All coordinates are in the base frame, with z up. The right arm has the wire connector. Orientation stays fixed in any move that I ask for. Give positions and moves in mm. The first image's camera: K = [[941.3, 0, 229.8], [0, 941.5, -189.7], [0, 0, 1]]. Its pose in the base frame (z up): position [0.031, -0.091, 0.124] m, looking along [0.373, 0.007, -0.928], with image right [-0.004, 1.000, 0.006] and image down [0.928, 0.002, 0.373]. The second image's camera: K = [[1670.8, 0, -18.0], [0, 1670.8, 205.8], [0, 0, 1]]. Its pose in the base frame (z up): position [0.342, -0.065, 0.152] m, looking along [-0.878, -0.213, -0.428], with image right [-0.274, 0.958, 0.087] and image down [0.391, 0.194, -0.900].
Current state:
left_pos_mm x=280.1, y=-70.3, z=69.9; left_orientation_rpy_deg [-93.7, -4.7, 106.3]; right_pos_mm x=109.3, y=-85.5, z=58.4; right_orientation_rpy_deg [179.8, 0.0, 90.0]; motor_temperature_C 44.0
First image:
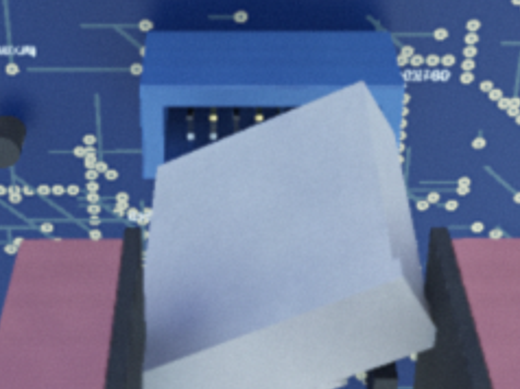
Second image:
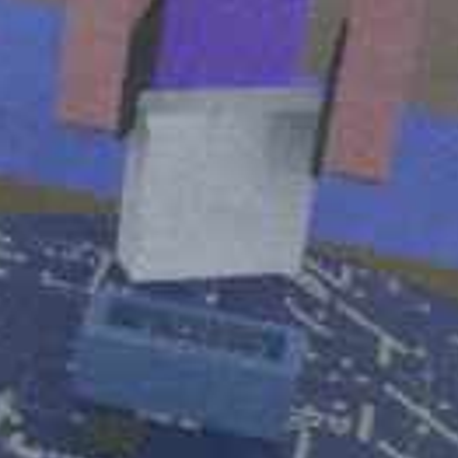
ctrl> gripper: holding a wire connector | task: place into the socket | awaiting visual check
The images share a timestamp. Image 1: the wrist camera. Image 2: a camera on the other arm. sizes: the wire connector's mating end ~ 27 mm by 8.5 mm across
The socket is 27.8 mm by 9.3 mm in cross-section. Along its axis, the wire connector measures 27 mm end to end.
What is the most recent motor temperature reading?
44.0 C

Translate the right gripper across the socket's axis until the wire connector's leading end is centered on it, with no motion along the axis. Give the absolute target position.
x=114.6, y=-85.4, z=58.4

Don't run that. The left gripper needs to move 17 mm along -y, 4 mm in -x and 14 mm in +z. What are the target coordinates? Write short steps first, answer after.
Now at x=280.1, y=-70.3, z=69.9
Move by x=-4.0, y=-17.0, z=14.0
x: 280.1 - 4.0 = 276.1
y: -70.3 - 17.0 = -87.3
z: 69.9 + 14.0 = 83.9
=> x=276.1, y=-87.3, z=83.9
